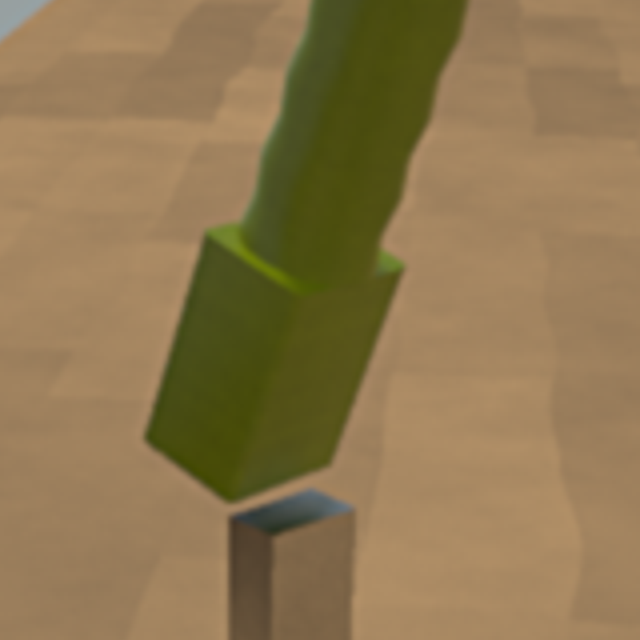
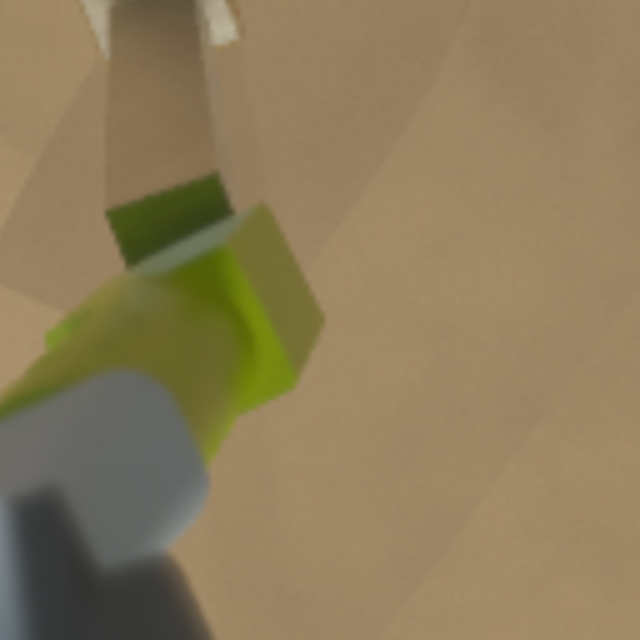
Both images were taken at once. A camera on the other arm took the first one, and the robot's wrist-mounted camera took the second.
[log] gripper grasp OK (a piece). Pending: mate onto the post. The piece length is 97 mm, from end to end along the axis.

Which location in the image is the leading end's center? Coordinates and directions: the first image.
(238, 454)
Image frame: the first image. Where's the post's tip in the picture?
(293, 511)
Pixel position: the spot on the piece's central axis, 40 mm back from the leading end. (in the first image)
(382, 25)
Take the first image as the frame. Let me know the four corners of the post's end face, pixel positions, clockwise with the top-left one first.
(228, 515), (311, 487), (356, 507), (273, 536)
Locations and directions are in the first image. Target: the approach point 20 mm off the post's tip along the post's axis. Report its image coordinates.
(298, 291)
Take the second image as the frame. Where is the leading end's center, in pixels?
(215, 302)
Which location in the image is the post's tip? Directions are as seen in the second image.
(173, 223)
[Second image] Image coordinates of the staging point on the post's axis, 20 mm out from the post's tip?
(179, 334)
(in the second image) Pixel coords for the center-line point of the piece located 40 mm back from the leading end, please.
(110, 432)
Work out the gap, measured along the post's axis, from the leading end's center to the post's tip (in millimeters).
4 mm
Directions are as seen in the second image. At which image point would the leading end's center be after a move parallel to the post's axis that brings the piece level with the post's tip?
(213, 282)
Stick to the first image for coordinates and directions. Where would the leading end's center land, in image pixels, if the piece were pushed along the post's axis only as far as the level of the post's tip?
(237, 494)
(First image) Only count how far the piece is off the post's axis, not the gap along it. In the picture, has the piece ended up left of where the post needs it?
Yes
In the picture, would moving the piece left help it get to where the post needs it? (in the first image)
No
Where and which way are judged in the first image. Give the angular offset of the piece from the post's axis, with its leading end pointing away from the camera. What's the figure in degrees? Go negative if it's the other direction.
9
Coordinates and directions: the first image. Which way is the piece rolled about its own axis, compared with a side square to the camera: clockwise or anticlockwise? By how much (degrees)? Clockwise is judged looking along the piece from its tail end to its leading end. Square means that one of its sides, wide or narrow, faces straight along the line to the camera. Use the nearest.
Clockwise, 32 deg
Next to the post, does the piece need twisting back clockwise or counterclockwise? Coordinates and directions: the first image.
clockwise
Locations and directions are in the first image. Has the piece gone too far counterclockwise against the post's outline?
Yes
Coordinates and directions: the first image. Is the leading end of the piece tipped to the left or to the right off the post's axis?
Left
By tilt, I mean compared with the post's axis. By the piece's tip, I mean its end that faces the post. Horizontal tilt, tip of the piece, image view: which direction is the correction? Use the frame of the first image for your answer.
Right
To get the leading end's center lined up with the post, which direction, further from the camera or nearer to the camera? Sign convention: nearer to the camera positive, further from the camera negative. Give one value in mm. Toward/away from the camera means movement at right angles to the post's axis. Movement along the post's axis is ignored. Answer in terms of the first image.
4
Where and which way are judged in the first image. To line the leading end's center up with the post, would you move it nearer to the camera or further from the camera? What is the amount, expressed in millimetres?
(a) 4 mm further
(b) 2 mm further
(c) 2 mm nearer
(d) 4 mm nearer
d
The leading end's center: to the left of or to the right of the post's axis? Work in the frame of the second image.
Right
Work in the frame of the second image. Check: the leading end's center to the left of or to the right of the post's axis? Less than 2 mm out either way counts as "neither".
Right
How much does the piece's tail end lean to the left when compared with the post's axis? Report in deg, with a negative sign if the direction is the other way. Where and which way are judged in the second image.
10
